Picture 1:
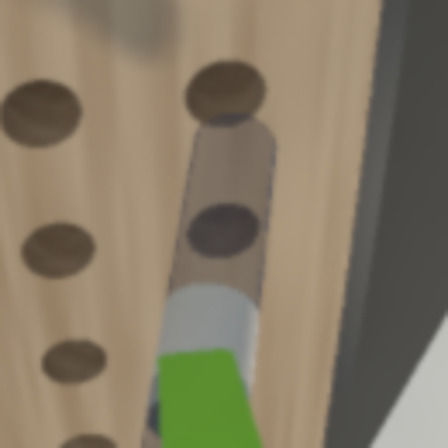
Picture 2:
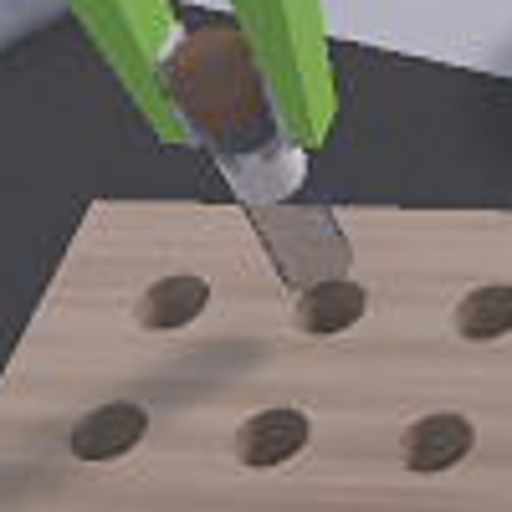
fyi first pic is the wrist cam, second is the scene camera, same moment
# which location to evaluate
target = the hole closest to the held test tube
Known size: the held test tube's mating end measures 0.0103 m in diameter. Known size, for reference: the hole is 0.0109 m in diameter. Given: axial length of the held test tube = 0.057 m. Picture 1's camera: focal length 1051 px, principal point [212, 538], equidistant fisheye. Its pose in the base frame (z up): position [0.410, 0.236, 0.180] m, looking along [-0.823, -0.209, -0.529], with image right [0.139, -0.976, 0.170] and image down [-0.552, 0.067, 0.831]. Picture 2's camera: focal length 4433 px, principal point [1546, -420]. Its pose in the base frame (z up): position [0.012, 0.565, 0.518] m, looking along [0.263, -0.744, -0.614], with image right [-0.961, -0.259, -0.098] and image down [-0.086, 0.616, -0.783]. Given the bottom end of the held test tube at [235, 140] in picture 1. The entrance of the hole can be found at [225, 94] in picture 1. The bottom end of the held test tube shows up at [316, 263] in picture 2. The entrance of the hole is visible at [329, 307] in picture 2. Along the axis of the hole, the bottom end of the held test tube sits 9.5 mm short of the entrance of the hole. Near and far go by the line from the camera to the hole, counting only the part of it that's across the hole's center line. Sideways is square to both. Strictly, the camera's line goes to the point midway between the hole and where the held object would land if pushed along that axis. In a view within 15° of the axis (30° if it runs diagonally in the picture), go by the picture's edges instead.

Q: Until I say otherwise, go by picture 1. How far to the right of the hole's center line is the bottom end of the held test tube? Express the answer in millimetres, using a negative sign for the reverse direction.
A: -0.6
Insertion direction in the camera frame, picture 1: [-0.17, -0.83, 0.53]
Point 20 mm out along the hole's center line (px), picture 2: [291, 209]
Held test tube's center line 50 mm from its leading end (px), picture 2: [226, 93]
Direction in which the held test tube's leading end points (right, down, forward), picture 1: [0.11, -0.90, 0.43]
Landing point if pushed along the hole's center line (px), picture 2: [333, 309]
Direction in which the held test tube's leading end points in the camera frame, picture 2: [0.01, 0.58, 0.82]

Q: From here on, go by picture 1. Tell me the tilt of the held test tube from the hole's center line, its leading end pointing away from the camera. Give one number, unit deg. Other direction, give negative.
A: -2.4

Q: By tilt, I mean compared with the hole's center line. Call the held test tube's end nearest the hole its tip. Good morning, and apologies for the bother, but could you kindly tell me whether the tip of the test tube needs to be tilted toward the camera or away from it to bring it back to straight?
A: Away

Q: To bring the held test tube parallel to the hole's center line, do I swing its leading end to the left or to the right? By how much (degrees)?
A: Left, 17.2°

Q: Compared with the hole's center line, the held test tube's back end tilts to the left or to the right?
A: Left
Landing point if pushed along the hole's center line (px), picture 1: [222, 99]
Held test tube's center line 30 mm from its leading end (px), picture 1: [209, 329]
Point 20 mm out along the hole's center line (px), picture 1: [256, 186]

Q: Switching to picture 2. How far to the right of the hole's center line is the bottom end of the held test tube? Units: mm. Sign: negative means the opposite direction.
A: 0.4
